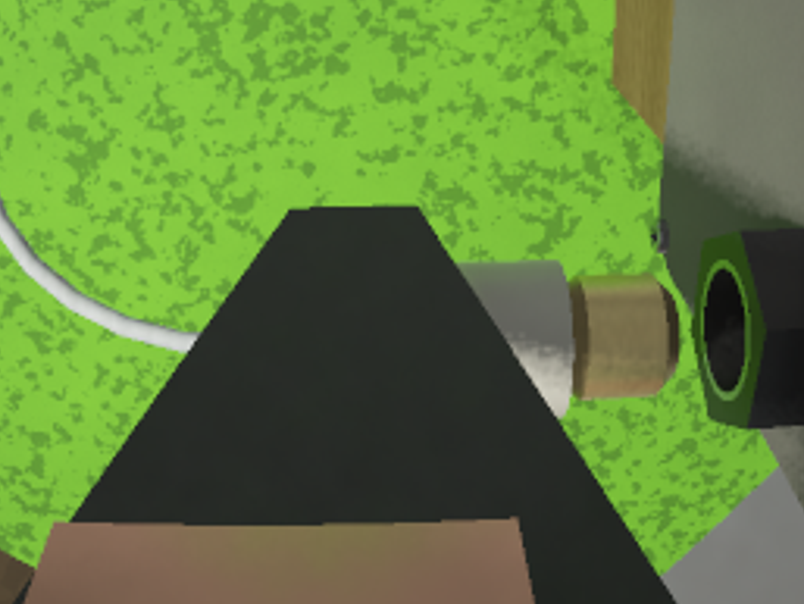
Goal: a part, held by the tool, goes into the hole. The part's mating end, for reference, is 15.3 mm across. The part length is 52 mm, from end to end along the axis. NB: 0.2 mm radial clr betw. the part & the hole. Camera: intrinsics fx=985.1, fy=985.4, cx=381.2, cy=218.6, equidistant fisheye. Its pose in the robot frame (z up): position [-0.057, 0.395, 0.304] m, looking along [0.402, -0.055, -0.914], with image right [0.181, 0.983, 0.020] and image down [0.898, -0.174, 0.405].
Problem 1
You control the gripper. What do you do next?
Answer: It's lined up and straight, so slide it straight in.
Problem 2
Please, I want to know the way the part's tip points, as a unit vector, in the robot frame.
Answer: [0.16, 0.99, 0.01]
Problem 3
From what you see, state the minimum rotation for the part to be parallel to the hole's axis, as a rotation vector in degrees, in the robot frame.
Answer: [0, 0, 0]
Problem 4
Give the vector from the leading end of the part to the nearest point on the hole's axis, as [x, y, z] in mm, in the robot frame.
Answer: [0.0, 0.0, -0.1]
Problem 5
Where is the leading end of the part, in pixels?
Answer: (667, 333)
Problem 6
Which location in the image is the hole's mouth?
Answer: (724, 330)
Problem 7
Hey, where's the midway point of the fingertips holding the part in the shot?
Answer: (357, 327)
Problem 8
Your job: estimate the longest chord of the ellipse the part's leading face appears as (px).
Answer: 86
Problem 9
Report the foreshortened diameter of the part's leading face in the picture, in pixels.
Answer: 24
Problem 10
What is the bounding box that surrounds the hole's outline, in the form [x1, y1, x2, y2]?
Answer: [704, 268, 747, 392]
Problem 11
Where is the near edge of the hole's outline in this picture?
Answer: (747, 329)
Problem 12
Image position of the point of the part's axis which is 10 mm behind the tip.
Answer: (590, 337)
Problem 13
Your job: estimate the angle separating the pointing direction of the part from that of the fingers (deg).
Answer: 90.4
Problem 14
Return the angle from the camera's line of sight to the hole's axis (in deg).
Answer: 69.7
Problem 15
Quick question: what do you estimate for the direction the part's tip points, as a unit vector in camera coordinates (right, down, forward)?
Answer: [1.00, -0.02, 0.00]
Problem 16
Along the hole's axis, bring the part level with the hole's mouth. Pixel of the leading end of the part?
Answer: (724, 330)
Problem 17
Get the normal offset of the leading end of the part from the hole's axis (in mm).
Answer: 0
